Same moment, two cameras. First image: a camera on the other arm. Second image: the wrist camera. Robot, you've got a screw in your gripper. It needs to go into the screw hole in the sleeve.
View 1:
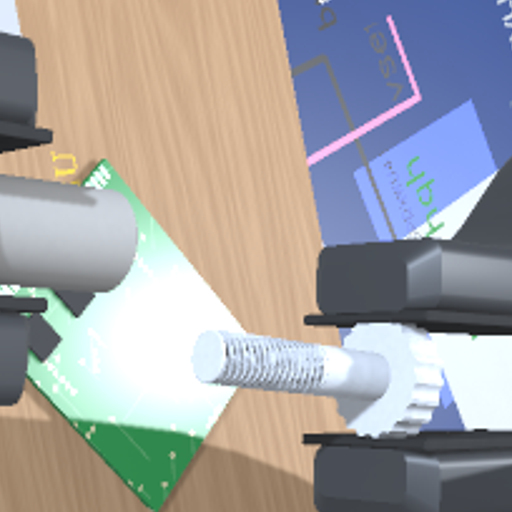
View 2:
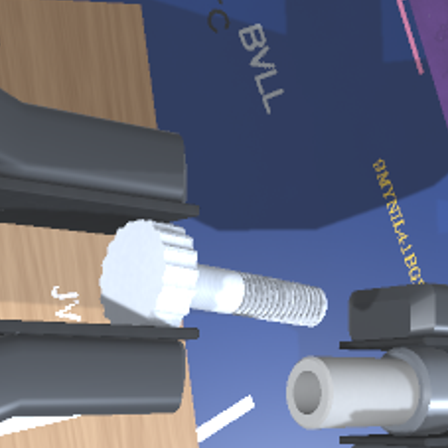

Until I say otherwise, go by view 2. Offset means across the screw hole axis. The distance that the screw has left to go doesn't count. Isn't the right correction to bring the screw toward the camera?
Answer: No
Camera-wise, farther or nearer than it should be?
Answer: Nearer
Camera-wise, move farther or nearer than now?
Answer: Farther
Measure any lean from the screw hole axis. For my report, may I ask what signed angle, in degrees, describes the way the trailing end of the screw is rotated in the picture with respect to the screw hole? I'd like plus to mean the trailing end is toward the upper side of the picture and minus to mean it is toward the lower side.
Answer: +4.5°
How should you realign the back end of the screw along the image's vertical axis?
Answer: Tilt it down
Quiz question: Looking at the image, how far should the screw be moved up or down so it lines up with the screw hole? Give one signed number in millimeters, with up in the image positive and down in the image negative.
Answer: -11 mm
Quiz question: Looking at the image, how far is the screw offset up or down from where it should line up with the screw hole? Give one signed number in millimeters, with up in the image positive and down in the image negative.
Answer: +11 mm
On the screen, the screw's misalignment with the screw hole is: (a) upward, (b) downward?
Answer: (a) upward
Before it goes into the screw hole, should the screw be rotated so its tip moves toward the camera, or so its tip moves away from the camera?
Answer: It should be rotated so its tip moves toward the camera.
